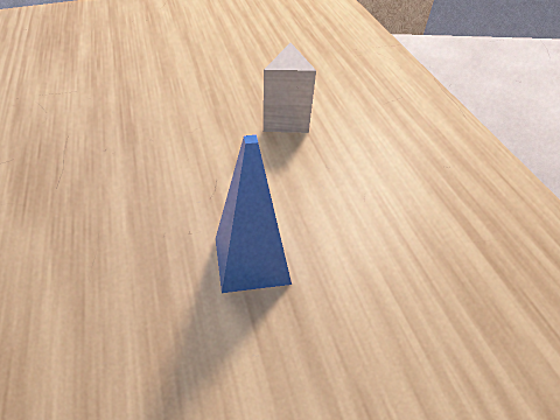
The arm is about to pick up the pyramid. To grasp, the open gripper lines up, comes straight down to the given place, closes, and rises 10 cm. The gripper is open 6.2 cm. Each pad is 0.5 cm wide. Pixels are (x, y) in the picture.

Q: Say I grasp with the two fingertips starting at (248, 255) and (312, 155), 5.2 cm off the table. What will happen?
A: The fingers miss it, and close on air.
